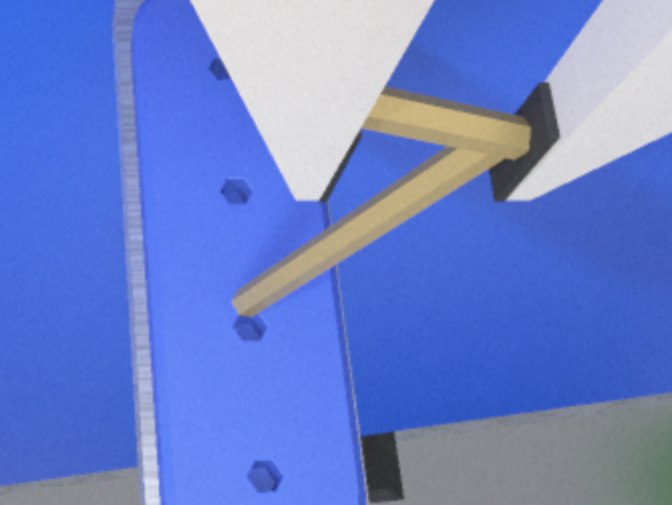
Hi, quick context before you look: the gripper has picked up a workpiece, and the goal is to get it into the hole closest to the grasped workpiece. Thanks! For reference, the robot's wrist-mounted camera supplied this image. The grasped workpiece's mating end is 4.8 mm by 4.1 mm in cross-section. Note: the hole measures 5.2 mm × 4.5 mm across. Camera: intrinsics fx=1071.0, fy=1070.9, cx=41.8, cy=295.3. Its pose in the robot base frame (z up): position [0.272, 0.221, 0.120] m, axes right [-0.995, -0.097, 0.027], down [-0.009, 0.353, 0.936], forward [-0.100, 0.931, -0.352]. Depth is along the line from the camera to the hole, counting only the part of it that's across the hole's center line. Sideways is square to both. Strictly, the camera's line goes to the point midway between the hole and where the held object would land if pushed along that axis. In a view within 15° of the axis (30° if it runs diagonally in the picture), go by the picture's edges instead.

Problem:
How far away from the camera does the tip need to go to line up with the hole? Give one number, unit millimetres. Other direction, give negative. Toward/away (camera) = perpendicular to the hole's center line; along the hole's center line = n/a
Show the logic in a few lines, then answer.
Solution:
Tip at [243, 304], hole at [250, 326]
Gap along the axis ≈ 0.9 mm
Pushed straight in, it lands at [242, 305]
Its miss has a component of 14.3 px away from the camera
Scale that way ≈ 5.96 px/mm
Offset = 14.3 / 5.96 = 2.4 mm
Answer: -2.4
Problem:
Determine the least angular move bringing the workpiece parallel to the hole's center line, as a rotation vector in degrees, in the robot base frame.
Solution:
[0, 0, 20]
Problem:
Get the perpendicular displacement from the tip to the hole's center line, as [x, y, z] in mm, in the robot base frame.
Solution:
[-0.9, -0.1, 3.3]
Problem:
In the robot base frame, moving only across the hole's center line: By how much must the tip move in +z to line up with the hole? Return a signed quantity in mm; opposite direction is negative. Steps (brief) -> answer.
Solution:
Move right ≈ 2.5 mm, along [-0.85, -0.08, 0.52]
Move away from the camera ≈ -2.4 mm, along [-0.52, -0.05, -0.85]
z: 2.5 × 0.52 + -2.4 × -0.85 = 3.3 mm
Answer: 3.3
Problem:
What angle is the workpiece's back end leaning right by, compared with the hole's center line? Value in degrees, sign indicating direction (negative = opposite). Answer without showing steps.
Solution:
17
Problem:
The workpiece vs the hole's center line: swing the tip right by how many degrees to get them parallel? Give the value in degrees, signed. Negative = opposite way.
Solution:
17
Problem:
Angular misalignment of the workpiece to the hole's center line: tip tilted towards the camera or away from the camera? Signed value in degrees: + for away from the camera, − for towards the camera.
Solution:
-11
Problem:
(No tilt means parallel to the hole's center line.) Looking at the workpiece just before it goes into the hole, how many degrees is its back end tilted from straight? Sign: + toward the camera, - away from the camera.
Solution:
-11°
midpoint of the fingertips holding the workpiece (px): [406, 177]
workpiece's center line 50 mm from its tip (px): [465, 158]
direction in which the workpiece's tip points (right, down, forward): [-0.34, 0.34, 0.88]
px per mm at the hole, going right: 6.6
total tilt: 20 deg
